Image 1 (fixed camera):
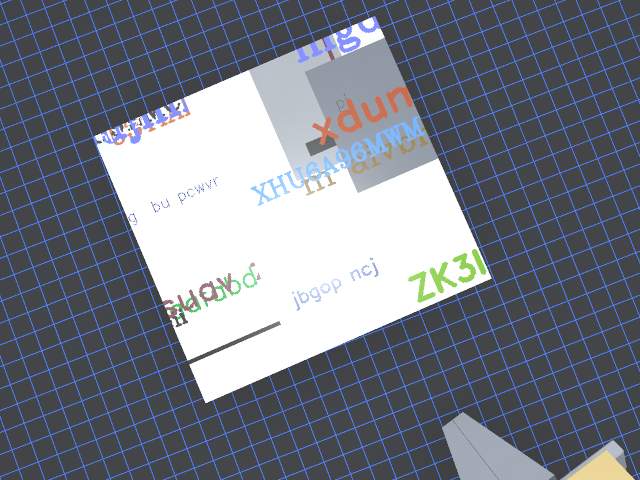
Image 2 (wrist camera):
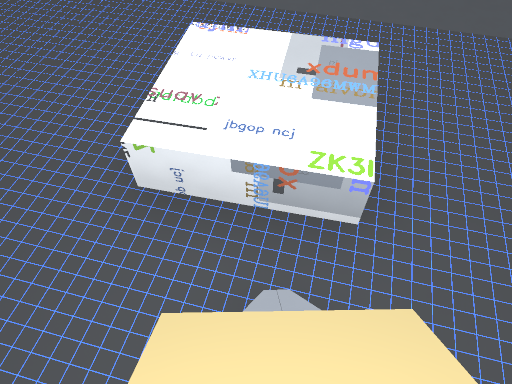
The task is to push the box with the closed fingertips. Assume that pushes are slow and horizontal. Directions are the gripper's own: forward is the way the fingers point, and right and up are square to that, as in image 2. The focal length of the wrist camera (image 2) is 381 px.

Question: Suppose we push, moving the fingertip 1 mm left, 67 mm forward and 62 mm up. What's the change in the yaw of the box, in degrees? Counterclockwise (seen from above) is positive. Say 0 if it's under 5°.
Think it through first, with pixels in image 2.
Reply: The push goes from (276, 306) to (267, 157).
In image 2, it goes mostly up.
The center of mass is at (264, 110). Projected to the push's height, it's at (264, 122).
The push's line passes through the center of mass.
Pushing up, through the center of mass, slides it with almost no turn.
Answer: 0

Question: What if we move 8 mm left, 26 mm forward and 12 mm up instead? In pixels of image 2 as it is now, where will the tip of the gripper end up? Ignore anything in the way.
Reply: (257, 260)
